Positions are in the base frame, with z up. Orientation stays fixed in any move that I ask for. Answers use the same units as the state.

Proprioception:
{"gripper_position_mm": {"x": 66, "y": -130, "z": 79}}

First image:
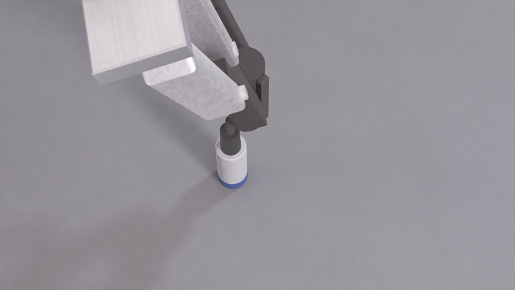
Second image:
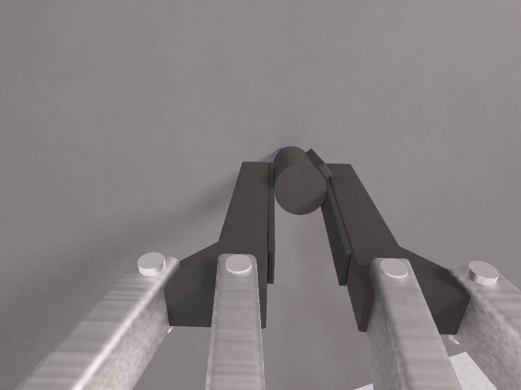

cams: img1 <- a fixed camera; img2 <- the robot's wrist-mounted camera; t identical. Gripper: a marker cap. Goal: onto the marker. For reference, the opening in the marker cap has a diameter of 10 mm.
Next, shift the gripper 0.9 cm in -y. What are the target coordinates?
{"x": 66, "y": -139, "z": 79}
